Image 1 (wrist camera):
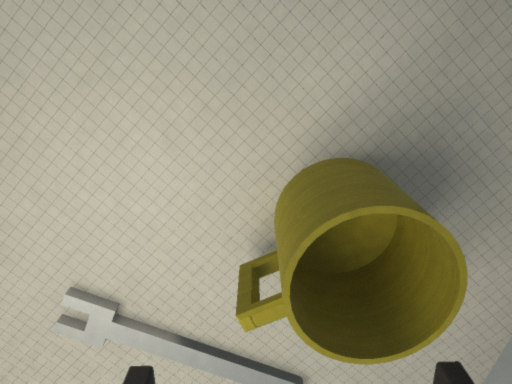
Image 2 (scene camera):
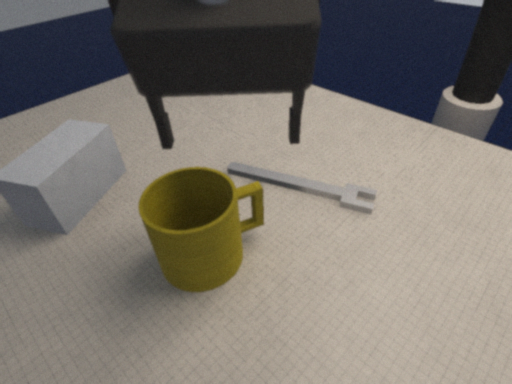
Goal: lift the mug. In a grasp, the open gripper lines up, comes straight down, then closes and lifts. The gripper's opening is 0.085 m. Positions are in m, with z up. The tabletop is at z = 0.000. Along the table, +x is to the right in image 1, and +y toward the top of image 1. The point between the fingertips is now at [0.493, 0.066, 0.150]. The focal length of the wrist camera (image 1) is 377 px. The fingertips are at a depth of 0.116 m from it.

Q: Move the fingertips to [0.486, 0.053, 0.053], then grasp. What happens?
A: It's held firmly, and lifts cleanly.

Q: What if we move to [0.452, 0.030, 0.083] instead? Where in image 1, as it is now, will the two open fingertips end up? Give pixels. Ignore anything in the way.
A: [115, 329] and [283, 326]
